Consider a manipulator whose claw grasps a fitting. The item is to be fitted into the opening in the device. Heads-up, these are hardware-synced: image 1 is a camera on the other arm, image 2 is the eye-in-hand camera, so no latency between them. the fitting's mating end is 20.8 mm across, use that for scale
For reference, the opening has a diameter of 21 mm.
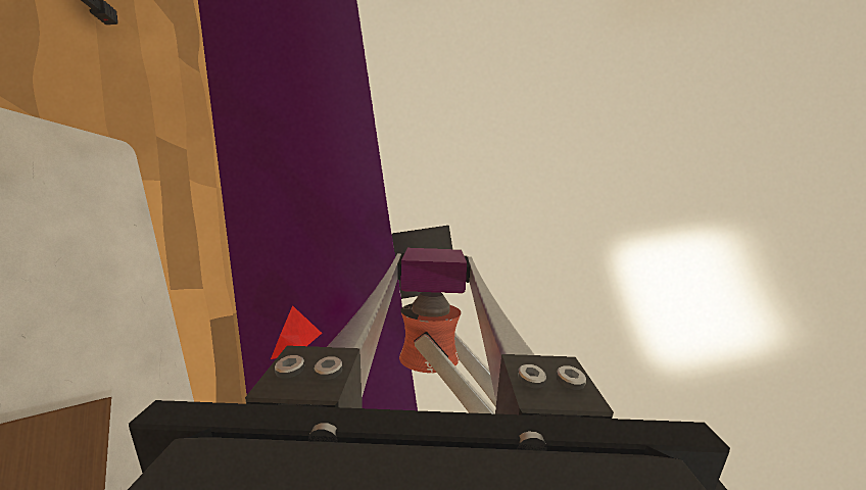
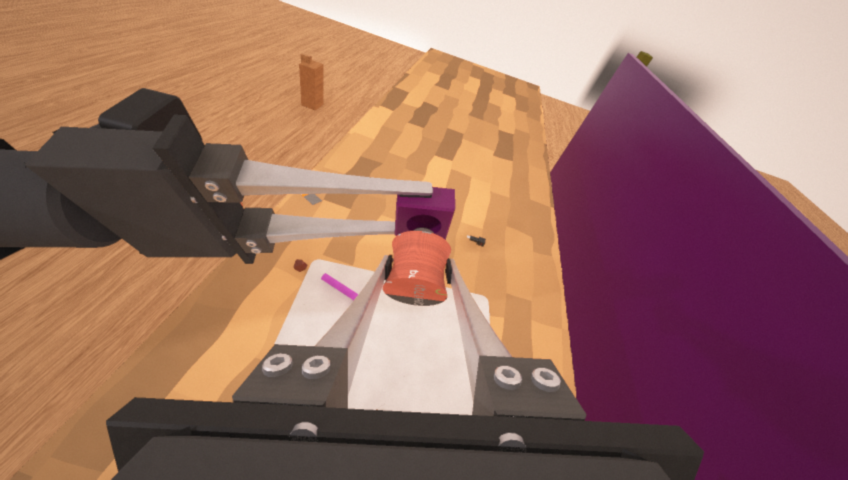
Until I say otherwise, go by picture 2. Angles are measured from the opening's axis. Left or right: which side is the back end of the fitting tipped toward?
Left
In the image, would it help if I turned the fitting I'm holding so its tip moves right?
No
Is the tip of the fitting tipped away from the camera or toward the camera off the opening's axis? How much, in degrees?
0°
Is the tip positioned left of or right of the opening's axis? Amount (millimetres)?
Left, 0.1 mm
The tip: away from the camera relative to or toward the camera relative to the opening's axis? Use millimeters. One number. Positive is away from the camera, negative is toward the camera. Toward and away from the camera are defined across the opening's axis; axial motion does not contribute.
-0.1
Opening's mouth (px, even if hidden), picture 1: (431, 282)
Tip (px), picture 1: (431, 293)
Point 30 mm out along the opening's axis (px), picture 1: (430, 333)
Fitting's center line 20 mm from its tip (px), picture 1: (430, 328)
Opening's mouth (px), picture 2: (423, 225)
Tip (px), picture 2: (423, 234)
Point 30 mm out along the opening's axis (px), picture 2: (421, 270)
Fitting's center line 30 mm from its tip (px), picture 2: (416, 281)
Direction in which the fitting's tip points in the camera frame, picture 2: [0.12, -0.82, 0.55]
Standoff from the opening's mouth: 6.5 mm
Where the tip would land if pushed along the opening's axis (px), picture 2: (423, 225)
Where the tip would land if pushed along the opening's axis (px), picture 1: (432, 282)
